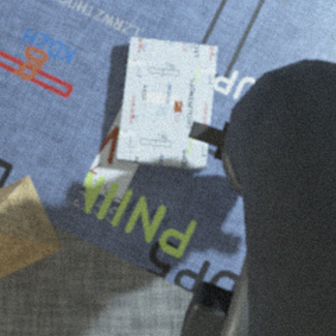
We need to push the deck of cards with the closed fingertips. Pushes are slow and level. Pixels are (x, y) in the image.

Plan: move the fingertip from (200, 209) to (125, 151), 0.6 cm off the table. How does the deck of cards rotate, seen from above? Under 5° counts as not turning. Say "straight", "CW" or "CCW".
CW
